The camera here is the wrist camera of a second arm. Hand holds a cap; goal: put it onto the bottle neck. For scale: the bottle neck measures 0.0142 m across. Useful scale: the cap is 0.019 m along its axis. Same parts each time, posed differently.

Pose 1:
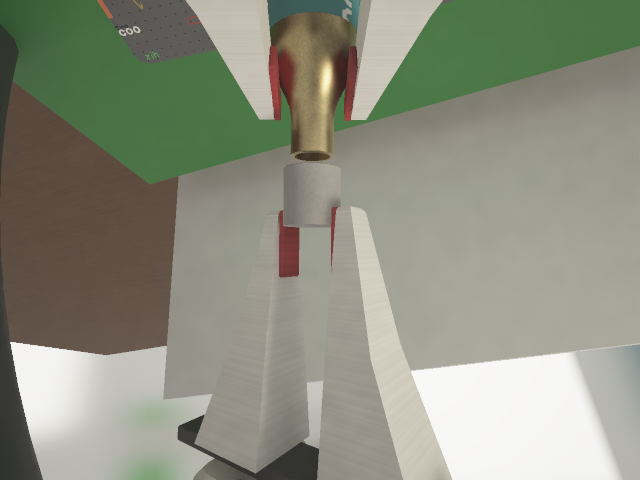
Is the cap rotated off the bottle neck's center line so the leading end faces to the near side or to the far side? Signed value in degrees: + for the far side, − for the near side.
0
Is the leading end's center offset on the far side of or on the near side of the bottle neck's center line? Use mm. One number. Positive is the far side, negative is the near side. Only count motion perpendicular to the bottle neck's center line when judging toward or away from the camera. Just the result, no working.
0
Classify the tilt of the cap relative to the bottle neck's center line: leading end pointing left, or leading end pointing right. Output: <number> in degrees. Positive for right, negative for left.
0
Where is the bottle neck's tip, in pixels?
(312,156)
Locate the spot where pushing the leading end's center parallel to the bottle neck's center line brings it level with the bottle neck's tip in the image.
(312,156)
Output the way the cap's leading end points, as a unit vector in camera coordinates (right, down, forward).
[0.01, -1.00, 0.02]

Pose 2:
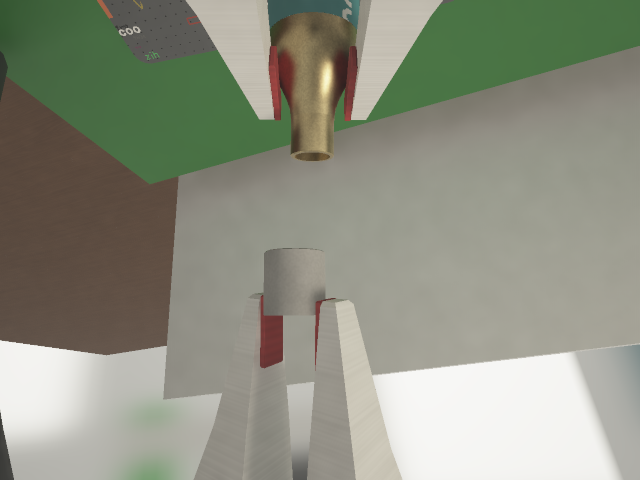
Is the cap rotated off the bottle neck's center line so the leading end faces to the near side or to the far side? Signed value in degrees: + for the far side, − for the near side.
9
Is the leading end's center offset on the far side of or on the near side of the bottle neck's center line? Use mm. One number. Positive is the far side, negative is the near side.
-7
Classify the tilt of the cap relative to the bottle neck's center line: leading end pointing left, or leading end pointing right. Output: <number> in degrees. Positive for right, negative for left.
-1
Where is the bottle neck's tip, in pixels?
(312,156)
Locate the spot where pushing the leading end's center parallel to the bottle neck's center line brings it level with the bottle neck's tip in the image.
(295,151)
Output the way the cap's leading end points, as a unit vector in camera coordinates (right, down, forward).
[-0.01, -0.98, 0.18]

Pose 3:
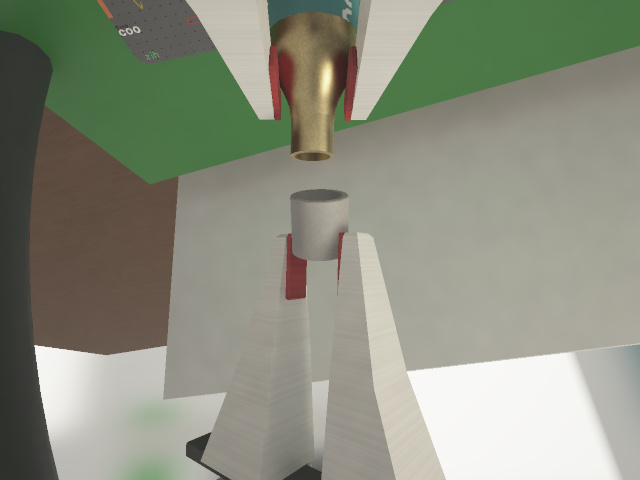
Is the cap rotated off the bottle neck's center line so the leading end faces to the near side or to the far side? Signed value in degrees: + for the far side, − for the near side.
-21
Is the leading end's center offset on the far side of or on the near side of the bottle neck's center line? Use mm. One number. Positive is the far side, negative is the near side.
-3
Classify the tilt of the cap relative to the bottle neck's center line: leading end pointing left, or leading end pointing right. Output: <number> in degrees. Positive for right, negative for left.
-1
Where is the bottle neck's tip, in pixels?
(312,156)
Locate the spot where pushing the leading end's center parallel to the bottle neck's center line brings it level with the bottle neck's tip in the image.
(319,154)
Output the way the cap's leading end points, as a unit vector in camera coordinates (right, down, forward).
[-0.02, -0.94, -0.34]

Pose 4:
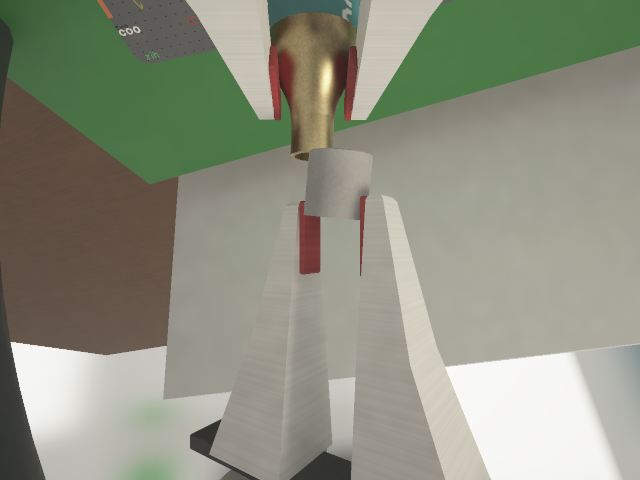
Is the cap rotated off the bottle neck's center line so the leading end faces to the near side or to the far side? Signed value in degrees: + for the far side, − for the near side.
-6
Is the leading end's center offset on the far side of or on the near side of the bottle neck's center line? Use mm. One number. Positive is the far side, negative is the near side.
-12
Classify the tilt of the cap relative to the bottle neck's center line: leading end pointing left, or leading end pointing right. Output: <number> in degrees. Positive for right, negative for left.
5
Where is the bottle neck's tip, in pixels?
(312,156)
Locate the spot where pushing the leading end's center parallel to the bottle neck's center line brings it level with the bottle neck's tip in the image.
(341,146)
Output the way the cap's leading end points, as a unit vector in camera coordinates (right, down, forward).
[0.09, -0.99, -0.08]

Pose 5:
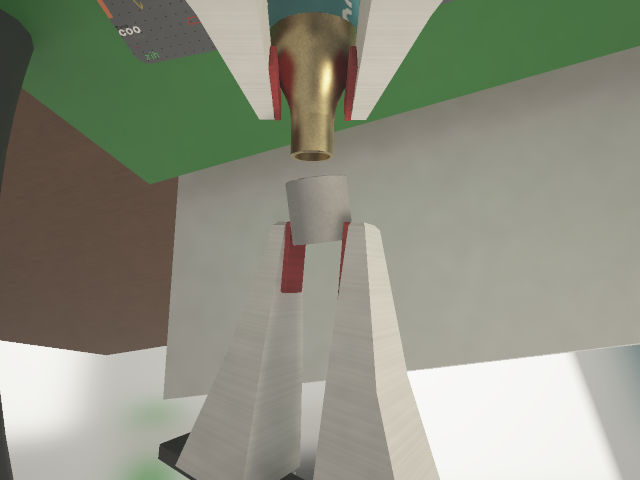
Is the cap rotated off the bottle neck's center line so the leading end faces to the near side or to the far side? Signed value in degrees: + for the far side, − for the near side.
-3
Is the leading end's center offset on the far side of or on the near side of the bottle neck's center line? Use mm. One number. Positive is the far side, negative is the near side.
-8
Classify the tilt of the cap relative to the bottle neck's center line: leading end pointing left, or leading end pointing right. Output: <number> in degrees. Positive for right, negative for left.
-7
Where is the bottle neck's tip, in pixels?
(312,156)
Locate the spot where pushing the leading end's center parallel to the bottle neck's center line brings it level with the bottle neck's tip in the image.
(315,150)
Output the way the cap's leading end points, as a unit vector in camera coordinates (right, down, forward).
[-0.12, -0.99, -0.03]

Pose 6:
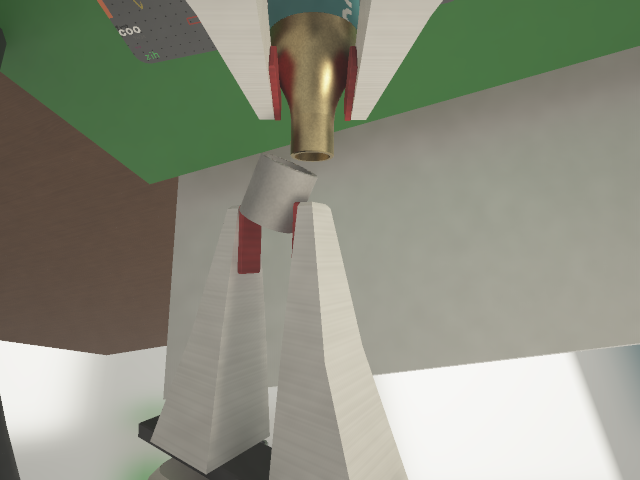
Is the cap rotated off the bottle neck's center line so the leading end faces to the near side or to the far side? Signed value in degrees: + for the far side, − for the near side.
-18
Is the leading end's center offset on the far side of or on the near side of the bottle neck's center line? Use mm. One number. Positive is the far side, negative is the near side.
-8
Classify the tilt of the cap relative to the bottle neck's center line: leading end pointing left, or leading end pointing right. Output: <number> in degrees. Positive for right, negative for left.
23
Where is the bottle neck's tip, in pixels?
(312,156)
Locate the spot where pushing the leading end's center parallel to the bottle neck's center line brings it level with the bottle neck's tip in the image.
(290,149)
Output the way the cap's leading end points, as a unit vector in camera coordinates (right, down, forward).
[0.40, -0.88, -0.26]

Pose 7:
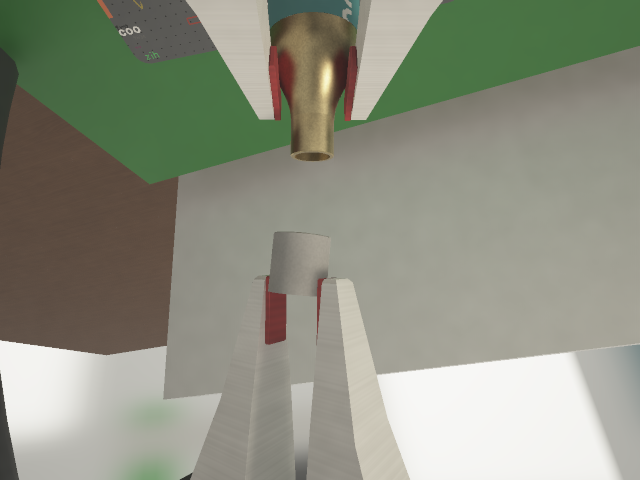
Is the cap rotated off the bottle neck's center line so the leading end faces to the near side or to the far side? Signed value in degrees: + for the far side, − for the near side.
4
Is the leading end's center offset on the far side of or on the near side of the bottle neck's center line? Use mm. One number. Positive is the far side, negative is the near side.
0
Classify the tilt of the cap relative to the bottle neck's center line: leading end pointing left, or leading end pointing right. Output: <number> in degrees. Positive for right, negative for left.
5
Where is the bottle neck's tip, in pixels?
(312,156)
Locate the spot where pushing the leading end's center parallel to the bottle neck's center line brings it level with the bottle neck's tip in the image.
(303,156)
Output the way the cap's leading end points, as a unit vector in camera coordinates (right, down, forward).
[0.09, -0.99, 0.09]

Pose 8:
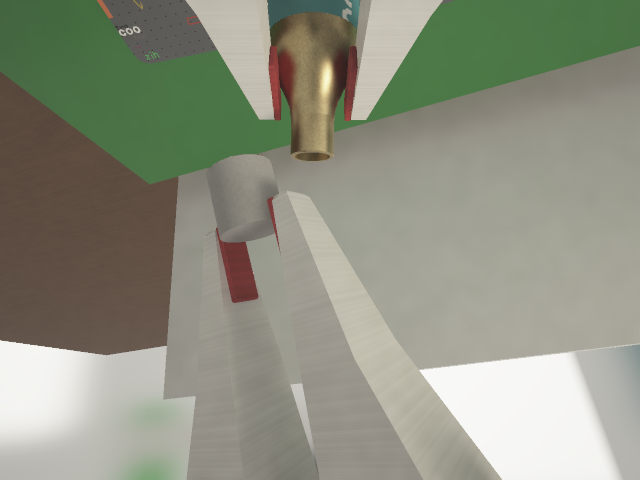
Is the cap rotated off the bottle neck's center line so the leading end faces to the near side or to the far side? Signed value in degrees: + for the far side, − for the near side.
12
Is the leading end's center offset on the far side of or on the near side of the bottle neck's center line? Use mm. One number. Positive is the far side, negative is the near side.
-14
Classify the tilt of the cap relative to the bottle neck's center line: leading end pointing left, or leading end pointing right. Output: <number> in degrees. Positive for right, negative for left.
-14
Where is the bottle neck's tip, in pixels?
(312,156)
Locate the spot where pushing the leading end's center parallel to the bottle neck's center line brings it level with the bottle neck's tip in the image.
(239,142)
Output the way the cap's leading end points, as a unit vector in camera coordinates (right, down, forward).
[-0.26, -0.94, 0.21]
